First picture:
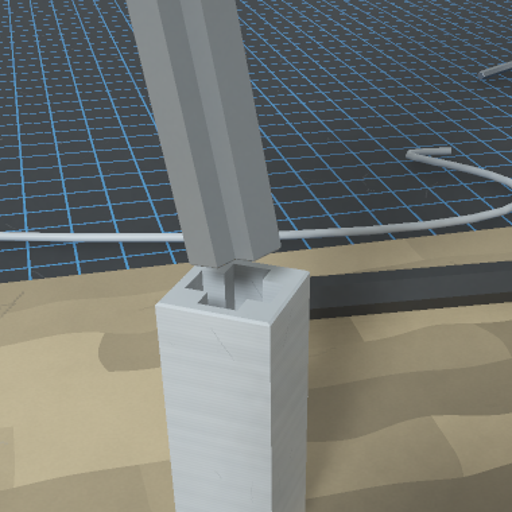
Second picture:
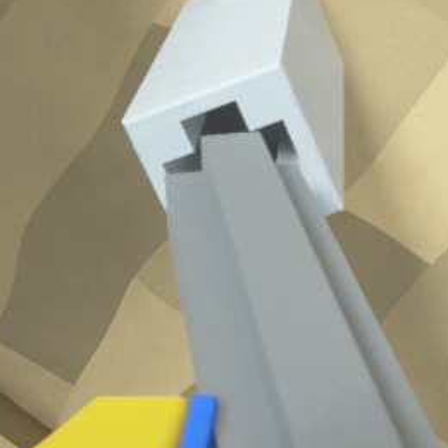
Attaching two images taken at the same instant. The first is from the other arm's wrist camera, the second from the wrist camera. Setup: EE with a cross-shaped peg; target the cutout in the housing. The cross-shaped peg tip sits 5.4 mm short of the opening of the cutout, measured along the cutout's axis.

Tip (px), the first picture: [235, 251]
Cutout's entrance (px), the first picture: [235, 286]
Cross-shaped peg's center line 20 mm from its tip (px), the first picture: [207, 117]
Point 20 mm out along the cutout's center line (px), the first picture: [230, 160]
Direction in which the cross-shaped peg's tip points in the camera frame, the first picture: [0.17, 0.87, 0.46]
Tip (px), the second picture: [232, 194]
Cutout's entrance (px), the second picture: [233, 167]
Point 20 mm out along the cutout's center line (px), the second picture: [213, 253]
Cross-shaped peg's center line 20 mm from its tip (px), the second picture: [262, 283]
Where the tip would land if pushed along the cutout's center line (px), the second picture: [236, 173]
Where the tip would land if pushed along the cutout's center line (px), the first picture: [236, 283]
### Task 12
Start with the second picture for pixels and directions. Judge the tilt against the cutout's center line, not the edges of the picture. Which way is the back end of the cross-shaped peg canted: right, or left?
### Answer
It's canted right.
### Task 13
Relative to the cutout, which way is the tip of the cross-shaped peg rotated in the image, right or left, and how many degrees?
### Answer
Left, 12 degrees
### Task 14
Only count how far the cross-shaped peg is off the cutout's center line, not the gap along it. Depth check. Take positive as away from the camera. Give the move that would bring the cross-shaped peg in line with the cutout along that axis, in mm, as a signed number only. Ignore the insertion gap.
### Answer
-0.6
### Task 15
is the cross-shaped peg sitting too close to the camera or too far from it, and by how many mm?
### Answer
too far from the camera, 0.6 mm
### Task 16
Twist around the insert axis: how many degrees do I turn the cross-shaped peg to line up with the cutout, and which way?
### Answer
21°, counterclockwise
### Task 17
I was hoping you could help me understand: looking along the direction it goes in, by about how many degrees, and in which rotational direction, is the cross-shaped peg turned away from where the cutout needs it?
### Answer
21° clockwise
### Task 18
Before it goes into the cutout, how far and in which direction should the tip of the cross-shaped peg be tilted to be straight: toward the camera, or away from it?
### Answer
4° toward the camera
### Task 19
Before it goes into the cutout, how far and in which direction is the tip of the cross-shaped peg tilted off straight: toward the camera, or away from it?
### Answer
4° away from the camera
